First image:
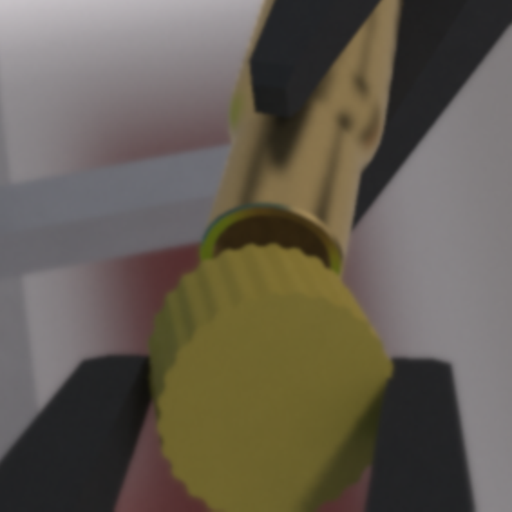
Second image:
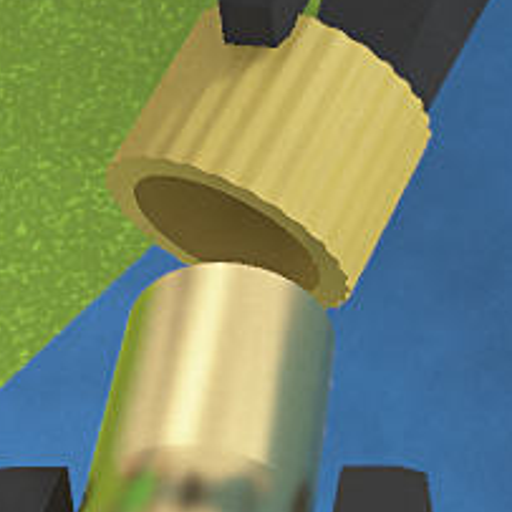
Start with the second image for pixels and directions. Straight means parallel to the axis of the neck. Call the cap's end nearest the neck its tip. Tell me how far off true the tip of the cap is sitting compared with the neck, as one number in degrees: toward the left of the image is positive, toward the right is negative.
17°

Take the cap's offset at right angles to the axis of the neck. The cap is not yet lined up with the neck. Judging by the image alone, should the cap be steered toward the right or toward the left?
Toward the right

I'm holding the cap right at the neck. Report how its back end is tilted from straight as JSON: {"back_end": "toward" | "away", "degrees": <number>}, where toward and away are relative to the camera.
{"back_end": "toward", "degrees": 25}
